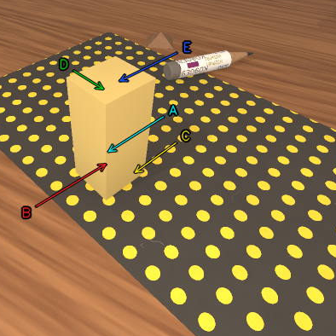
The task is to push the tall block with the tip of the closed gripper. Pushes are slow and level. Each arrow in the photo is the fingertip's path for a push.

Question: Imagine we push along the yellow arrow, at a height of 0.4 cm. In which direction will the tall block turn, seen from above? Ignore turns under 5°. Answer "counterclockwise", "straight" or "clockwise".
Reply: clockwise
